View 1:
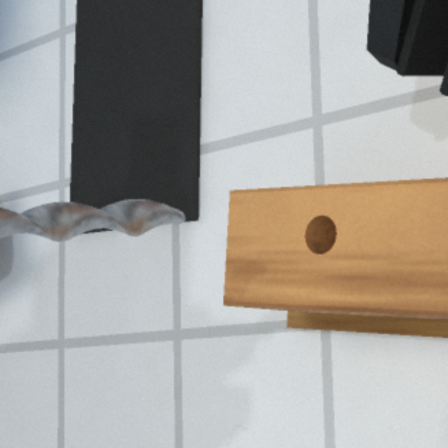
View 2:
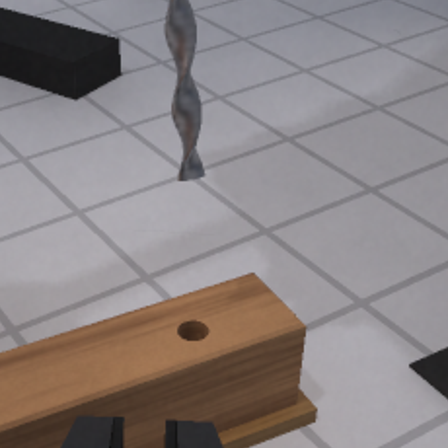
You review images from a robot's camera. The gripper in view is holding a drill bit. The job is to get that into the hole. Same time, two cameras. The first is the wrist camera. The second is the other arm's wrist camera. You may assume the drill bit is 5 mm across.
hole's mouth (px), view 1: [320, 234]
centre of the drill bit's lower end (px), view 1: [172, 215]
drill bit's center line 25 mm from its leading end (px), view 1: [25, 223]
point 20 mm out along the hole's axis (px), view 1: [238, 220]
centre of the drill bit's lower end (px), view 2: [191, 177]
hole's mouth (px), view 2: [193, 330]
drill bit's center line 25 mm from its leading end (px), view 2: [180, 25]
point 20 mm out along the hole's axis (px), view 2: [193, 246]
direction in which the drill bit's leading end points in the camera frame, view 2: [0.11, 0.83, 0.55]
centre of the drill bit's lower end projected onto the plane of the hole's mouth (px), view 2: [190, 328]
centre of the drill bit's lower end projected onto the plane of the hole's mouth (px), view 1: [320, 240]
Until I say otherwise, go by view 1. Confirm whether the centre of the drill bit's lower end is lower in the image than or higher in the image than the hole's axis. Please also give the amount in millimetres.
lower, 1 mm
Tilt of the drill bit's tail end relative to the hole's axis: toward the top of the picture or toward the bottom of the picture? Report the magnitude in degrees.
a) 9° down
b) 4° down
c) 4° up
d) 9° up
a
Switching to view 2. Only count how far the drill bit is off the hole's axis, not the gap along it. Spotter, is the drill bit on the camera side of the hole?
No
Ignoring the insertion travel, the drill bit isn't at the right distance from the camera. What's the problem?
It's too far from the camera.
